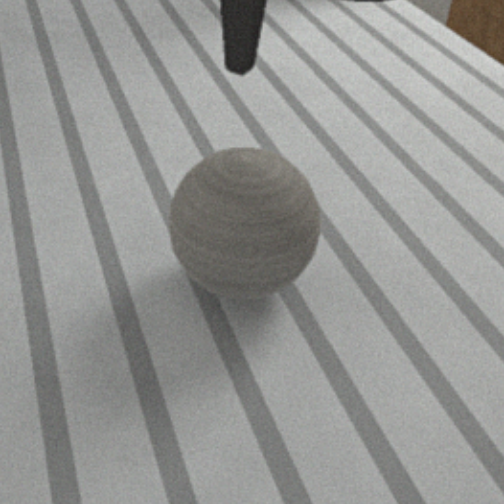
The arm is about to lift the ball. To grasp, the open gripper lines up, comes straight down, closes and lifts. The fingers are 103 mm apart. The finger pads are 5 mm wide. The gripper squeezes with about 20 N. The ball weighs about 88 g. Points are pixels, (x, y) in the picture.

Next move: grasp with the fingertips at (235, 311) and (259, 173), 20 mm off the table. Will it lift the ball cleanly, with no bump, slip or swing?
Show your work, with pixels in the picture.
Way in: clear.
The fingers overlap it by 45 mm from their tips.
Width at the pads: 64 mm
Once gripped, the pads press on it head-on.
Weight: about 88 g
Center of mass: (244, 223), 2 mm horizontally from the middle of where it's gripped
The pads can hold that.
Answer: Yes
